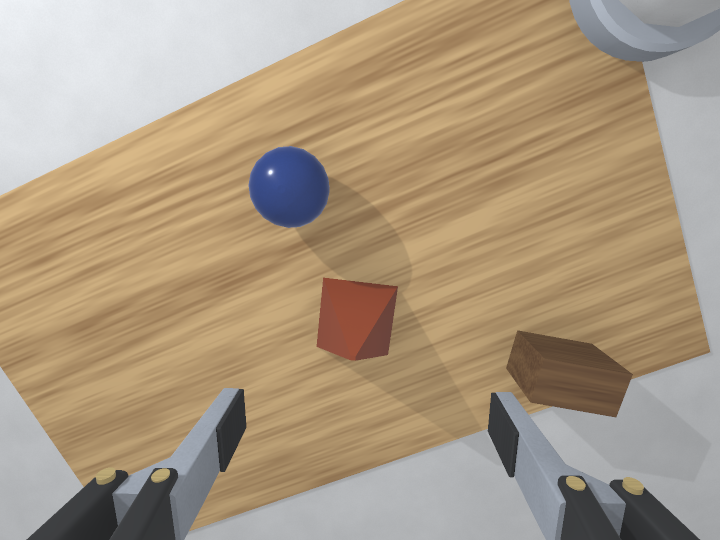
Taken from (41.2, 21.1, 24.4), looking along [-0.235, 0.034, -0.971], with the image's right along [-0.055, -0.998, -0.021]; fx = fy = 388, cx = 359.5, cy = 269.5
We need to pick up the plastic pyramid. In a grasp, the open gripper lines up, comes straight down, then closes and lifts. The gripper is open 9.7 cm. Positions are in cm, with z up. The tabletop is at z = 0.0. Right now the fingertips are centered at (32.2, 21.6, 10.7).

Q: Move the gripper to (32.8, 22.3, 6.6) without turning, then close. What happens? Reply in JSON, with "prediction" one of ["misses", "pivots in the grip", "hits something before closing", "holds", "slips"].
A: {"prediction": "misses"}
